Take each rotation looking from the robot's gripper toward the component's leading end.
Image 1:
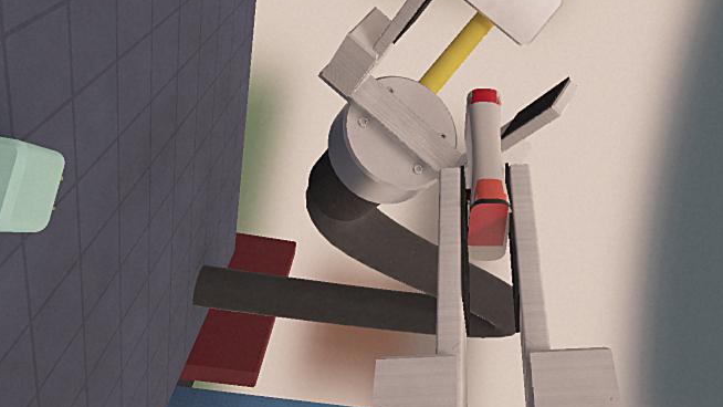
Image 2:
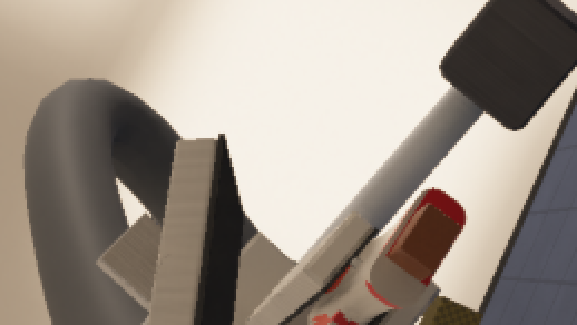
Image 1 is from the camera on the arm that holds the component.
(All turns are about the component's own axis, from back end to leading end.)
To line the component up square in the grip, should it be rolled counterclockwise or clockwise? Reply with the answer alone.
Counterclockwise
